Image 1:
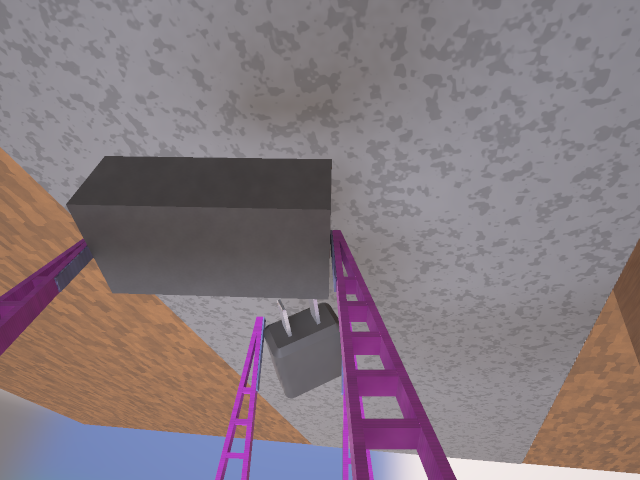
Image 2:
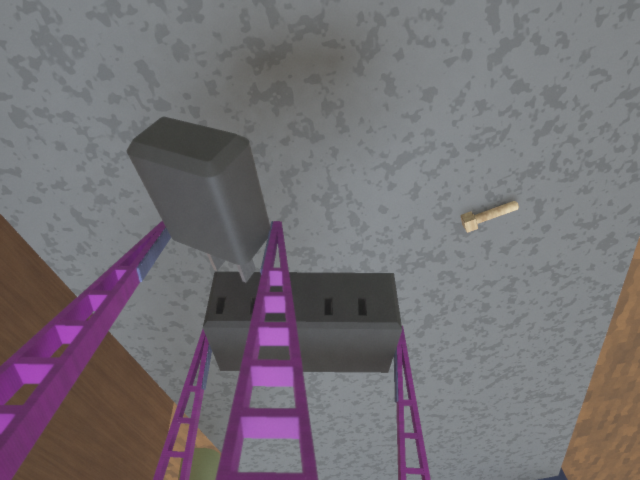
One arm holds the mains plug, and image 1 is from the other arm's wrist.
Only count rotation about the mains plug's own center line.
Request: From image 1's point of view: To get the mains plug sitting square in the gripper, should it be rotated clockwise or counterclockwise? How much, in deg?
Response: Clockwise, 27°

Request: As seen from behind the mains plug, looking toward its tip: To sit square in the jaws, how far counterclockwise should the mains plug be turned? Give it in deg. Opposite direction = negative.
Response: 27

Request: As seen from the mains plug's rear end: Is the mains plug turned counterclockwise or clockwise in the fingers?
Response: Clockwise
